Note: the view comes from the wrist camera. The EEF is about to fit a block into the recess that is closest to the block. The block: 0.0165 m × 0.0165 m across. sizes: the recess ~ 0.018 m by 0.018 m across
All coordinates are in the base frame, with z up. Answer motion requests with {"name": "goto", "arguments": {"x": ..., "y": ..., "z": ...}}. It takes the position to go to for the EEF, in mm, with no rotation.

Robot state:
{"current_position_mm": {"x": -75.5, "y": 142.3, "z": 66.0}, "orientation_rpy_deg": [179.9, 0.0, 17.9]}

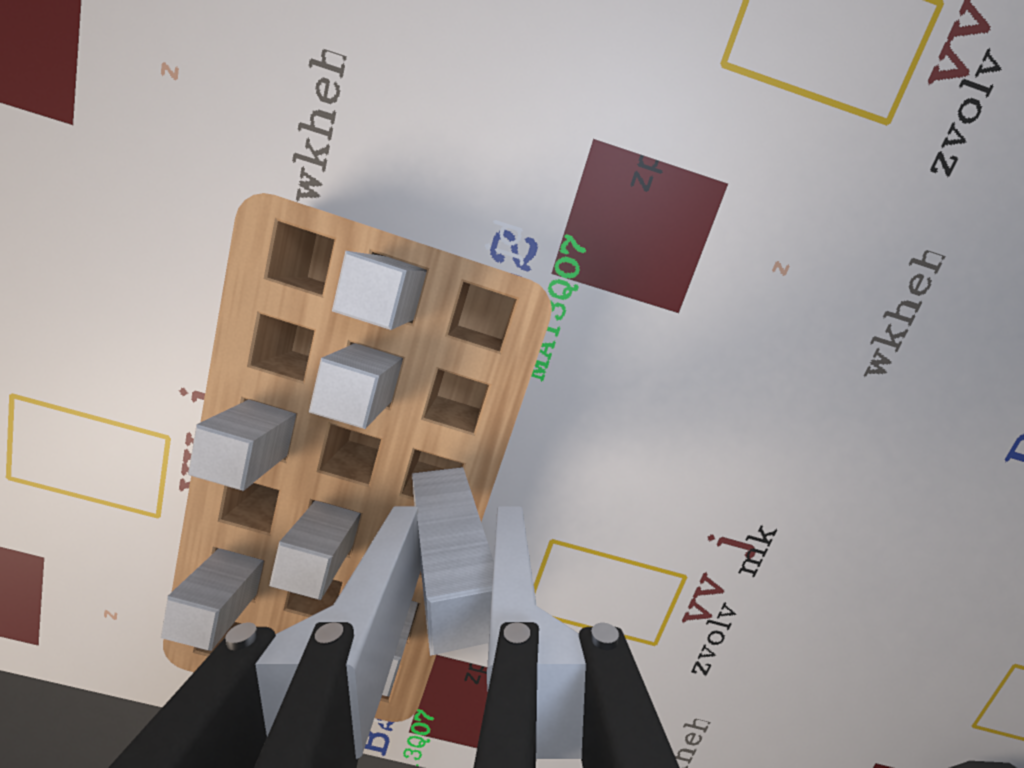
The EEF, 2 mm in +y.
{"name": "goto", "arguments": {"x": -75.5, "y": 144.3, "z": 66.0}}
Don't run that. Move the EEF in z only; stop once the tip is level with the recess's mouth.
{"name": "goto", "arguments": {"x": -75.5, "y": 142.3, "z": 57.3}}
